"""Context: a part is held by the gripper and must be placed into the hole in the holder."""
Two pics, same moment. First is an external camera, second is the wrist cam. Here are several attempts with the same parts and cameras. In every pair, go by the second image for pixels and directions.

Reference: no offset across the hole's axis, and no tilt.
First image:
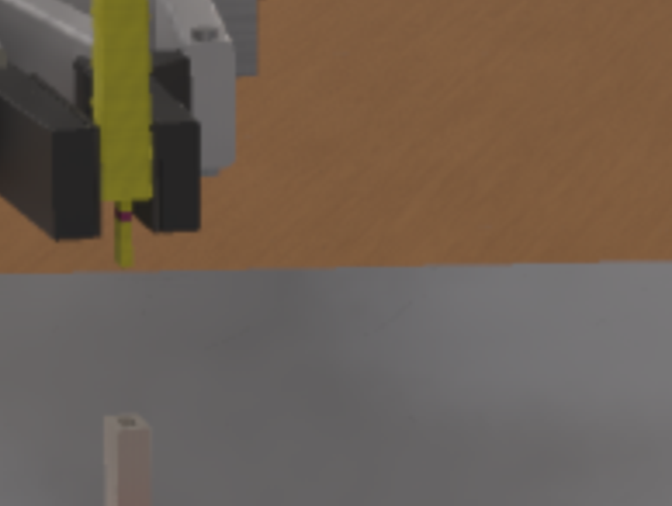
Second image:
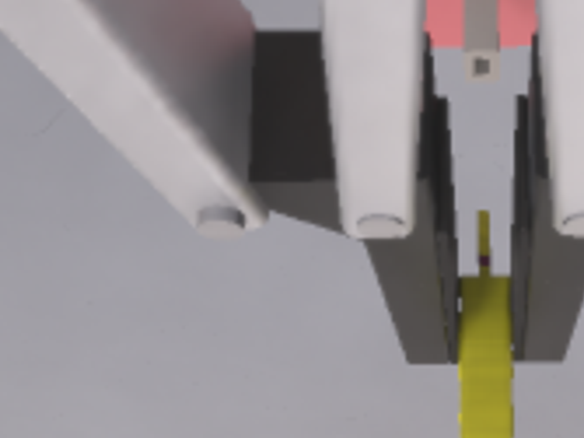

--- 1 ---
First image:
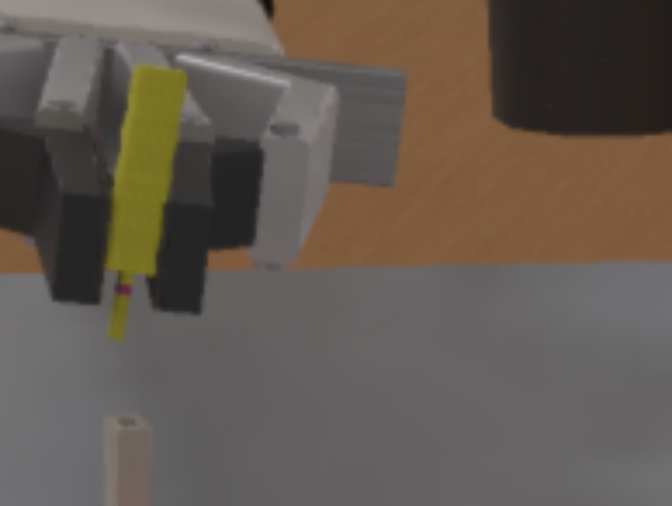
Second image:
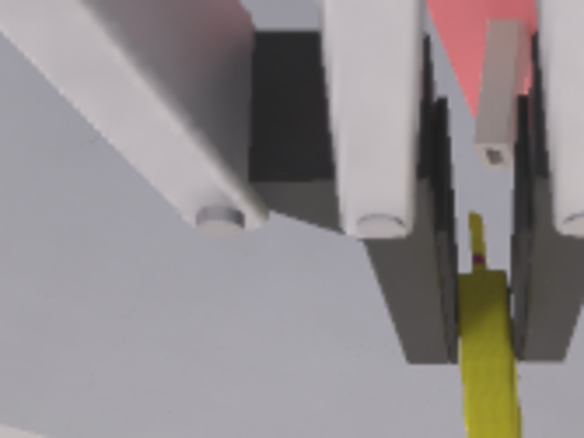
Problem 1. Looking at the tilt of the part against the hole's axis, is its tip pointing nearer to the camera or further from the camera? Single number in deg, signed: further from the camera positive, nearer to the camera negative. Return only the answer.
8
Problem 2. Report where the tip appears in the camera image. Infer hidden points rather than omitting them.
(476, 219)
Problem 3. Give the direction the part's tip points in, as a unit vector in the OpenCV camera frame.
[-0.09, -0.93, 0.35]
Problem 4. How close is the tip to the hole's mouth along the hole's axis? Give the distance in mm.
11.3 mm

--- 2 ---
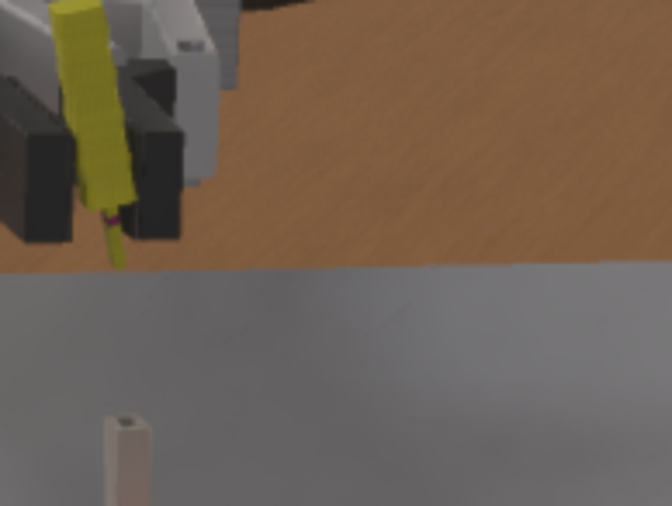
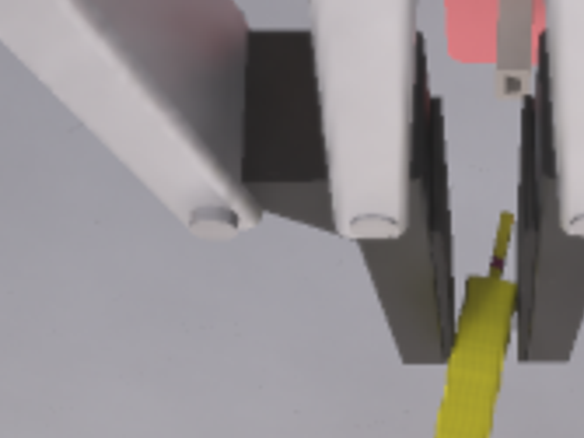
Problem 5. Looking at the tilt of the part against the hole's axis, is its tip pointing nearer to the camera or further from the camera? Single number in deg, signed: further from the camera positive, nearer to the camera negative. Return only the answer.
-5
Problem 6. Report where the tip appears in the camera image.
(507, 216)
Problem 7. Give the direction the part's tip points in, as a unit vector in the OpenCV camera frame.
[0.19, -0.97, 0.16]
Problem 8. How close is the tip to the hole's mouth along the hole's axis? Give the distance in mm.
22.1 mm

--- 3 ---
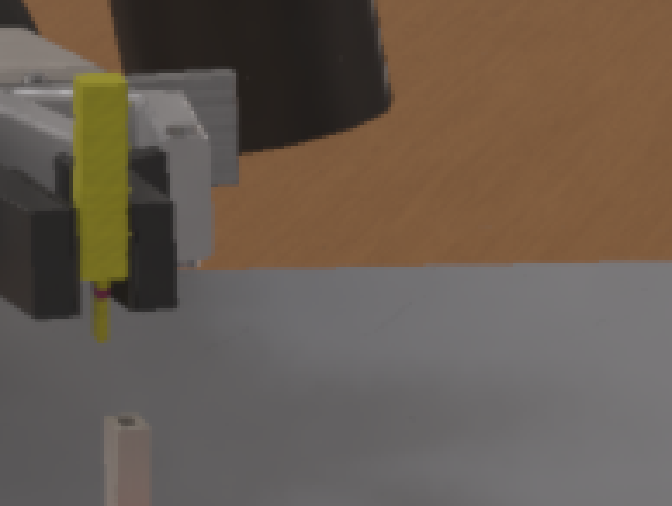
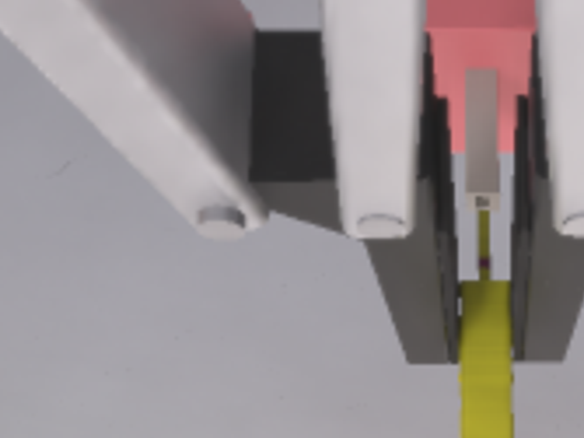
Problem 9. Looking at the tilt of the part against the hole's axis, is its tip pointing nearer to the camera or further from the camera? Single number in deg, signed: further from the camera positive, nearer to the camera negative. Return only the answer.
-4
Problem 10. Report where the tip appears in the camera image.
(483, 214)
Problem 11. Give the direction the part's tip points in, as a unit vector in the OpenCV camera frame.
[-0.02, -0.99, 0.11]
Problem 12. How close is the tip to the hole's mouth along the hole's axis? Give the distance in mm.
8.1 mm

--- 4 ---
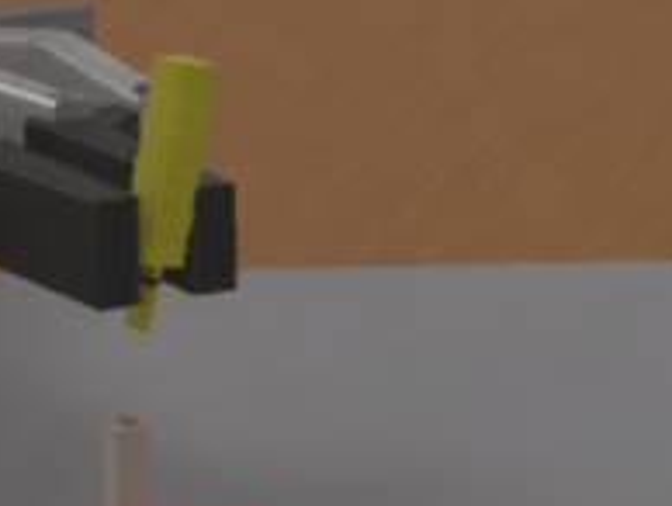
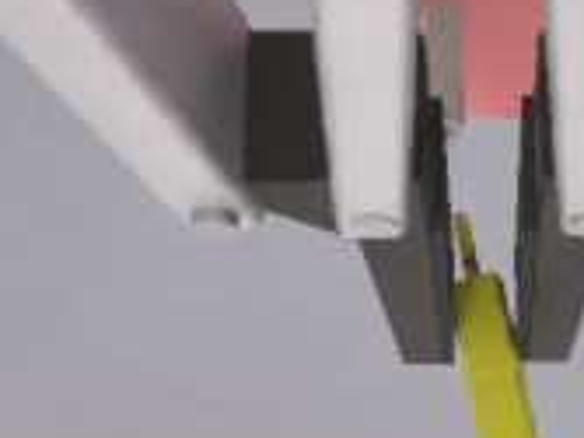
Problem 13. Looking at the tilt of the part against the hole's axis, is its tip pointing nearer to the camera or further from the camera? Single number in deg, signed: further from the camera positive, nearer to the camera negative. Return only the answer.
-2
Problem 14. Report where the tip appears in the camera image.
(460, 217)
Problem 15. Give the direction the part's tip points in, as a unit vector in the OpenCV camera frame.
[-0.21, -0.95, 0.21]
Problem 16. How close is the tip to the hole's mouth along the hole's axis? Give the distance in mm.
13.0 mm

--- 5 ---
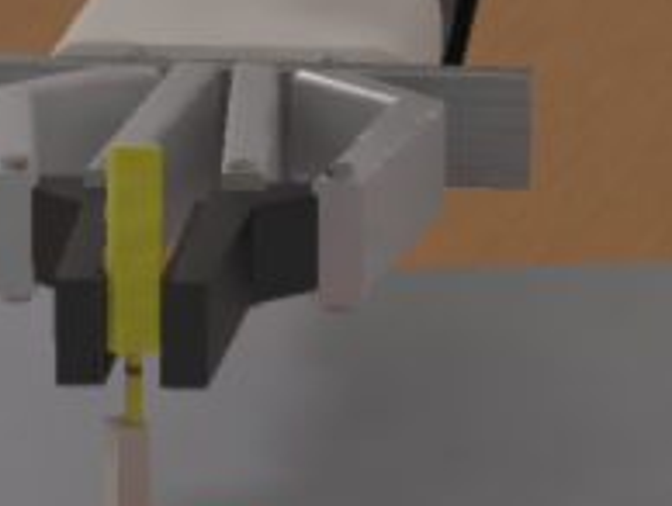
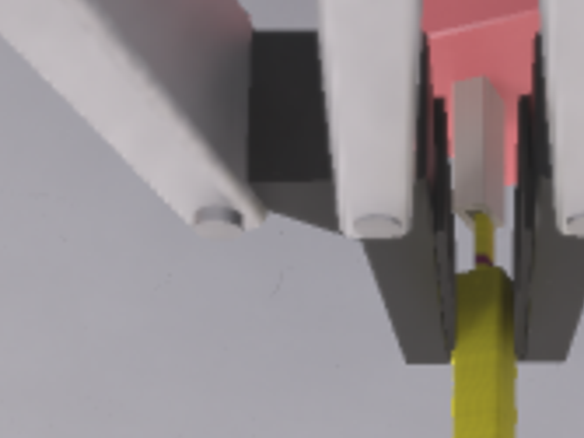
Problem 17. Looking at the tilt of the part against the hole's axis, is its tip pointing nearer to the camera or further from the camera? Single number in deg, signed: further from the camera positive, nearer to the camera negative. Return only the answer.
8
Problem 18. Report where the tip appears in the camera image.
(485, 221)
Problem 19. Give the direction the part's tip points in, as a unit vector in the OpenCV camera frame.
[0.00, -0.91, 0.42]
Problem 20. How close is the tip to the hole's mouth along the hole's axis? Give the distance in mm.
0.4 mm
